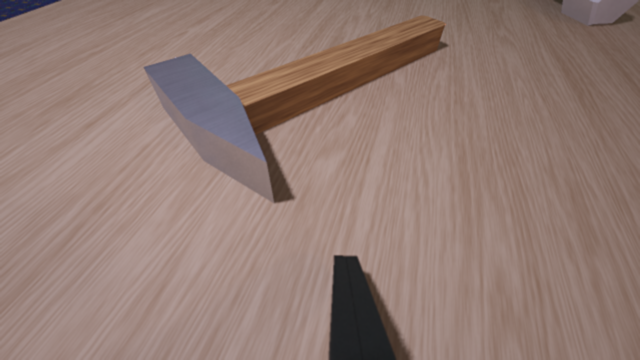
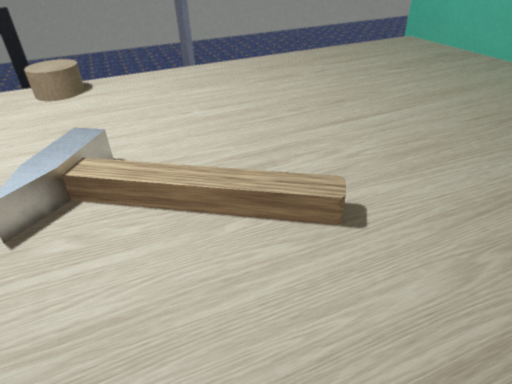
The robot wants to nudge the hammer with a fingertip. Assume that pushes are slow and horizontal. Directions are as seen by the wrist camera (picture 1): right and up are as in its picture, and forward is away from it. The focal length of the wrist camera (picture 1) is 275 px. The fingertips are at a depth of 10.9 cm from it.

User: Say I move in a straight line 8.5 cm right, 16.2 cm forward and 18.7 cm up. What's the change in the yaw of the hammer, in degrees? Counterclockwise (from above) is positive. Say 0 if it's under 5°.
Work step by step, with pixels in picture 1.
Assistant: The push goes from [344, 269] to [416, 26].
In picture 1, it goes mostly up.
The center of mass is at [225, 107]. Projected to the push's height, it's at [227, 112].
The push's line passes right of the center of mass.
Pushing up, right of the center of mass, turns it counterclockwise.
Answer: 9
